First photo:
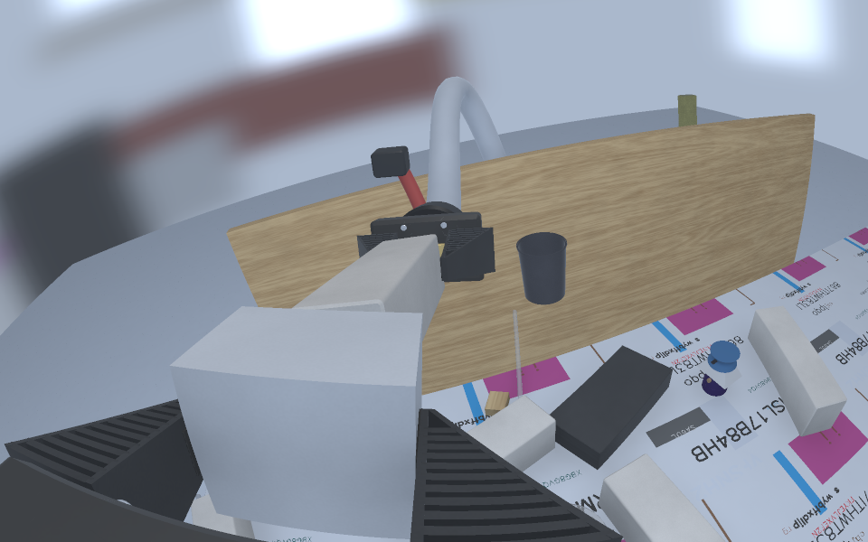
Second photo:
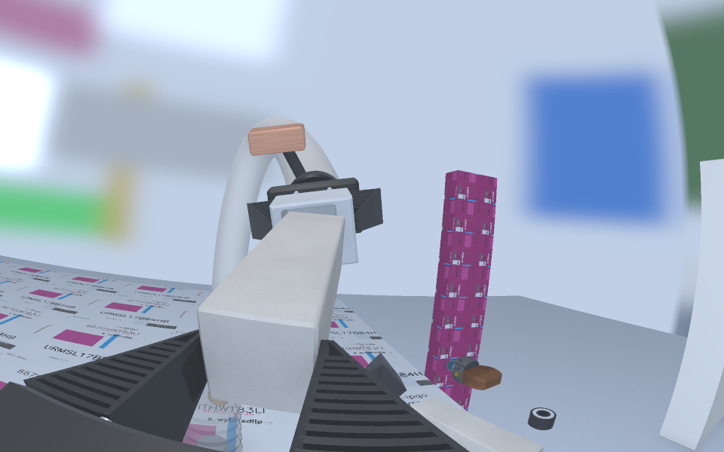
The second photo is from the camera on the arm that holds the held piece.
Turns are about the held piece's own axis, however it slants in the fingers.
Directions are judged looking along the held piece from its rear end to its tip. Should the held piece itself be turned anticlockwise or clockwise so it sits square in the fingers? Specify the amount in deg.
anticlockwise, 4.5°
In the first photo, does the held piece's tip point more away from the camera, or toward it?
toward
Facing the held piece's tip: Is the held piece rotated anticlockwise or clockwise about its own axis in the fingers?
anticlockwise
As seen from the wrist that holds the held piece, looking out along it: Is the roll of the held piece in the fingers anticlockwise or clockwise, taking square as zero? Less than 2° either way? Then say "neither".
clockwise
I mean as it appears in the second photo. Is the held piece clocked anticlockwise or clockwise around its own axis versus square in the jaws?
clockwise
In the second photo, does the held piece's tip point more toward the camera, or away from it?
away
